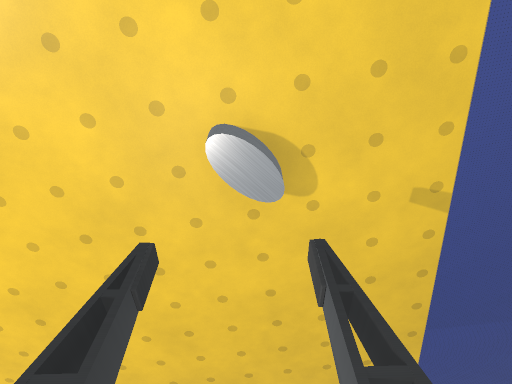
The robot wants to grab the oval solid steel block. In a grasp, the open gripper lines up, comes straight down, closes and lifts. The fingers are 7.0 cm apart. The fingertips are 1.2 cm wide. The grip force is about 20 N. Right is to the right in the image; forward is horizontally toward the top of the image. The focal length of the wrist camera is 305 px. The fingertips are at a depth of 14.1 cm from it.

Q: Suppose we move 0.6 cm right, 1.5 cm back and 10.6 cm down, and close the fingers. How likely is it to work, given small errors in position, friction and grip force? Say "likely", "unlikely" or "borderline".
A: likely
